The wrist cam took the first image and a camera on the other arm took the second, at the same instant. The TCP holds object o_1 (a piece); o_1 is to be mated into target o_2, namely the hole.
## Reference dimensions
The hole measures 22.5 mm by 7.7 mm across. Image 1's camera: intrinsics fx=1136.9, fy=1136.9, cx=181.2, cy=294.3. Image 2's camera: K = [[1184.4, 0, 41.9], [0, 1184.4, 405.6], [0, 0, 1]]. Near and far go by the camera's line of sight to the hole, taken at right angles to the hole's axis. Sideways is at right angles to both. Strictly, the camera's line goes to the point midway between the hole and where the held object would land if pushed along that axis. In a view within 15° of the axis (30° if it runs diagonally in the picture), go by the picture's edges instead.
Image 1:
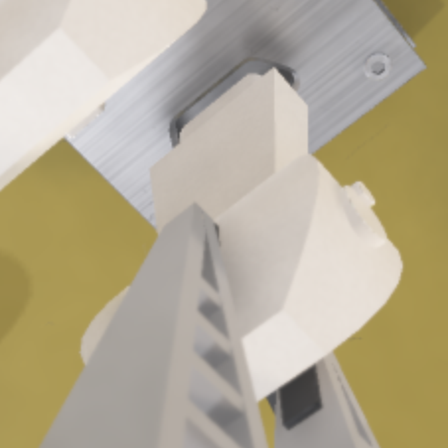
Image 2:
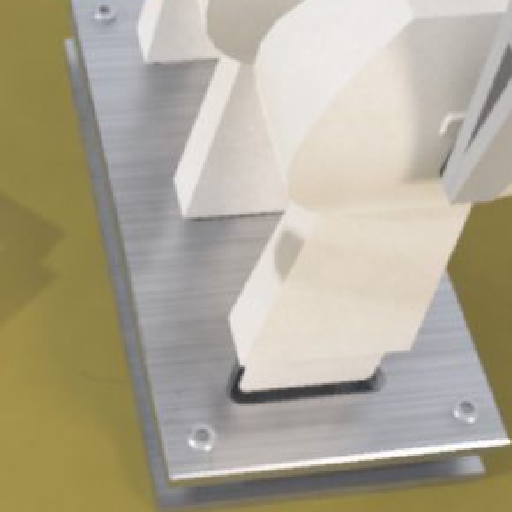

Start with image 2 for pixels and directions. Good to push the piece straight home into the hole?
Yes. It's lined up and straight, so push it straight in.
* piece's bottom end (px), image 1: (225, 111)
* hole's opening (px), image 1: (227, 110)
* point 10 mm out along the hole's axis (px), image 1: (229, 135)
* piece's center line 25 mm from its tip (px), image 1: (229, 180)
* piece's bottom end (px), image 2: (300, 370)
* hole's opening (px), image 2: (302, 371)
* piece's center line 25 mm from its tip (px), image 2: (348, 273)
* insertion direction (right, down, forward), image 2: [-0.05, 0.48, 0.88]
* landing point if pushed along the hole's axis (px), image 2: (300, 371)
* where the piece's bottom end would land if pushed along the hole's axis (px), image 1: (225, 111)
